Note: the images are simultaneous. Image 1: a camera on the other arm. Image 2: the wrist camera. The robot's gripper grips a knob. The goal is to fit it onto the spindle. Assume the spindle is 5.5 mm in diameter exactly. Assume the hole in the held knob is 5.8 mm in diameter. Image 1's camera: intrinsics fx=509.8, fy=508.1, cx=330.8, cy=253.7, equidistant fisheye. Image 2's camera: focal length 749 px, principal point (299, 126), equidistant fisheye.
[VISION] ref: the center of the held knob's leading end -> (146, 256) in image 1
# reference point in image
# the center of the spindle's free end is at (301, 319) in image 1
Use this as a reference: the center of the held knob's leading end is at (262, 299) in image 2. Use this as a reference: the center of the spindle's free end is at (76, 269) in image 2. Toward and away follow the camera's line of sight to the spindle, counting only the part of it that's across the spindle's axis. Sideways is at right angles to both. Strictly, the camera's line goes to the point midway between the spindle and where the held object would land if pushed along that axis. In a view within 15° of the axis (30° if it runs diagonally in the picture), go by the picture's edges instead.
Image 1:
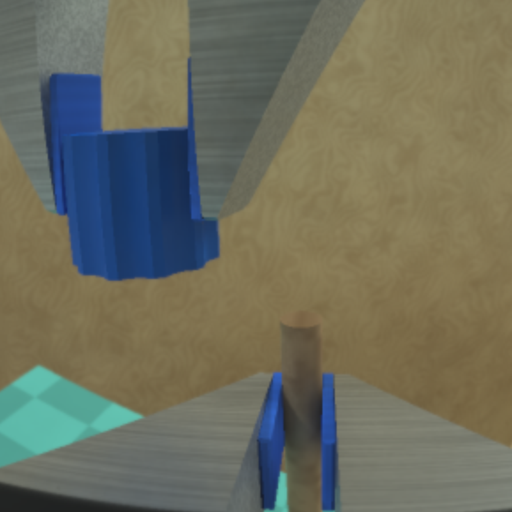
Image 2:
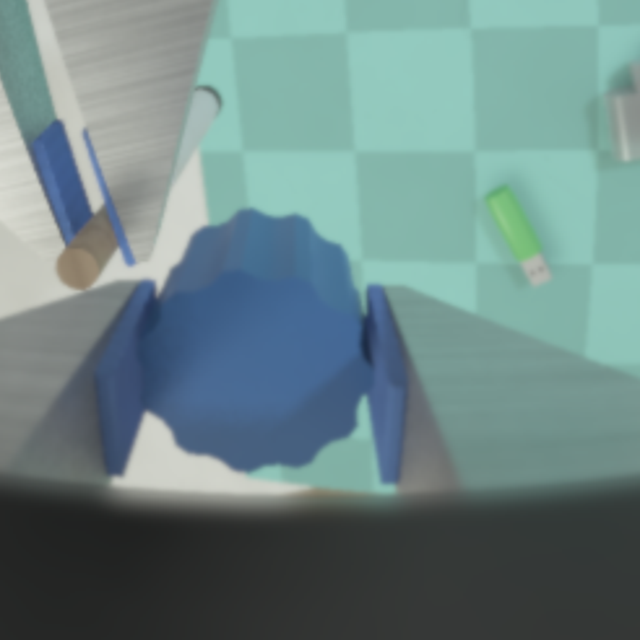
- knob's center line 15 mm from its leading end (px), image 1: (139, 149)
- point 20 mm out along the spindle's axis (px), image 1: (300, 162)
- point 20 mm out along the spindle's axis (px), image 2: (22, 343)
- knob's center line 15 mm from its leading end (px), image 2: (255, 365)
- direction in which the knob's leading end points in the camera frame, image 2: [0.00, -0.18, 0.98]
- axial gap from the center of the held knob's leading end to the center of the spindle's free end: 6.6 mm
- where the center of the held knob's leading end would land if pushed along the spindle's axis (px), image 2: (265, 276)
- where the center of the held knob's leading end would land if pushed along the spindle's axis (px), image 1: (150, 301)
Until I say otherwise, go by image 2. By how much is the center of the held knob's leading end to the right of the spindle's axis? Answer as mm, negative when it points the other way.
20.8
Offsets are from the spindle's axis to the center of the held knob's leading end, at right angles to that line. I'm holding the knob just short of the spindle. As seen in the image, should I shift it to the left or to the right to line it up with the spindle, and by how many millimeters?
To the left, 20.8 mm
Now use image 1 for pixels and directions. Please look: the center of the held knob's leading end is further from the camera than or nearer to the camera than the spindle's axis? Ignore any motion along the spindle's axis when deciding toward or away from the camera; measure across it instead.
further
